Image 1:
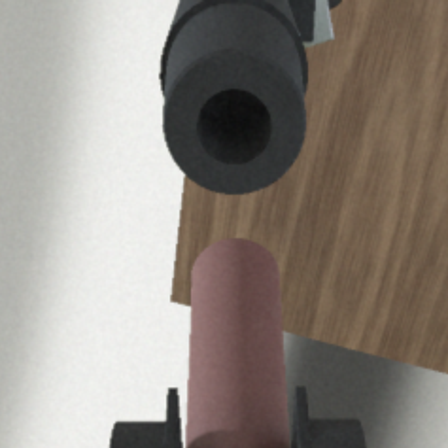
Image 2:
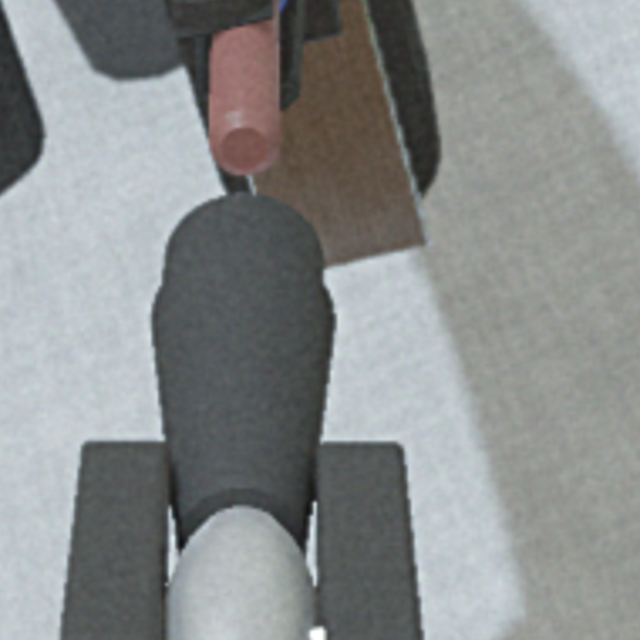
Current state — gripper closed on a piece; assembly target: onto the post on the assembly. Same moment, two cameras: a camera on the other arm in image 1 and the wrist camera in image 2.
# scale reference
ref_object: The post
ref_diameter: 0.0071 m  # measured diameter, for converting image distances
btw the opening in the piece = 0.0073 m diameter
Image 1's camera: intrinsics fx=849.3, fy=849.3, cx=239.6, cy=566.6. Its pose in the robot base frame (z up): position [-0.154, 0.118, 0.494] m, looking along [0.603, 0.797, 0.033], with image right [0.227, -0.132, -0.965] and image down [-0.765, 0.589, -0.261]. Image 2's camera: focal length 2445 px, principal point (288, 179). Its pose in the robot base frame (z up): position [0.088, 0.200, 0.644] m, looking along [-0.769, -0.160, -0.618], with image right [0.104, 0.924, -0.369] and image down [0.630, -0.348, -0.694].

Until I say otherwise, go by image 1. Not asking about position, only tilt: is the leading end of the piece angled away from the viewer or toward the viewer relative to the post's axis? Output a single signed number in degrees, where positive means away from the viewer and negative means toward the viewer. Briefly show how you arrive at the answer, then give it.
Leading end at (234, 128)
20 mm back along its center line: (233, 38)
If it were straight, that would be at (233, 38)
The difference has a component of 0.0 px away from the viewer
At about 9.83 px/mm, that's 0.0 / 9.83 = 0.0 mm
Its back end leans asin(0.0 / 20) = 0° that way
Final answer: 0
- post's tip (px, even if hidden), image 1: (235, 268)
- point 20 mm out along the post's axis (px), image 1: (234, 143)
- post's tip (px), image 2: (244, 148)
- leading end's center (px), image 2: (243, 262)
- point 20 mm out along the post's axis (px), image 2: (243, 246)
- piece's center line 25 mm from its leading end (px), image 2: (242, 415)
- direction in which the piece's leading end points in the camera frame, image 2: [-0.01, -0.45, 0.89]
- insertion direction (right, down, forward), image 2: [-0.01, -0.45, 0.89]
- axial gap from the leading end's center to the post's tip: 23.0 mm
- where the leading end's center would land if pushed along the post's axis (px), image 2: (244, 148)
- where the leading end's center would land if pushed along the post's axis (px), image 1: (235, 268)
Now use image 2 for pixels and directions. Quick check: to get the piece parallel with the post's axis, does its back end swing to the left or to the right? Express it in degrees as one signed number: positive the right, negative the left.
0
